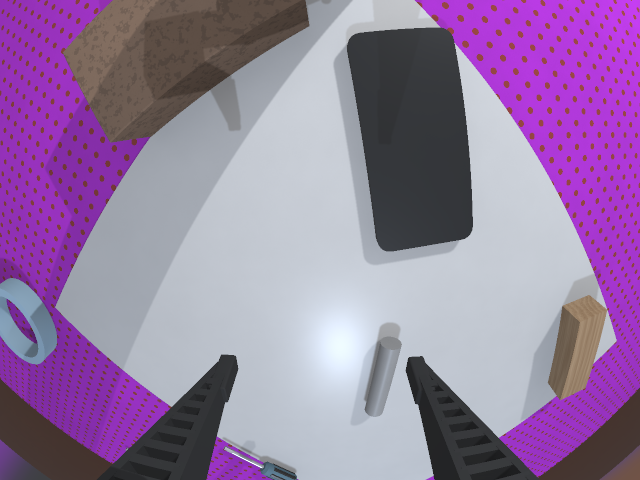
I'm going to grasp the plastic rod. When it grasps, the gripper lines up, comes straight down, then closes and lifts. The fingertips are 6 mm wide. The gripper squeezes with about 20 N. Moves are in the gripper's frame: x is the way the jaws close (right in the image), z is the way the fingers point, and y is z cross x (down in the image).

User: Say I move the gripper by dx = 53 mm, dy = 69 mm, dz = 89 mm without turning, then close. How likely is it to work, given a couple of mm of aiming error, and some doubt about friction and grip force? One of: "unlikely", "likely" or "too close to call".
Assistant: too close to call

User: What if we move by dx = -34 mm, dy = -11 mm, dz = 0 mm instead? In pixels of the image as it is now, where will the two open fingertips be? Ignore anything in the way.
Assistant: [163, 336] and [329, 346]

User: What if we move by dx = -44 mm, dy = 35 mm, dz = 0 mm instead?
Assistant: [168, 402] and [308, 416]
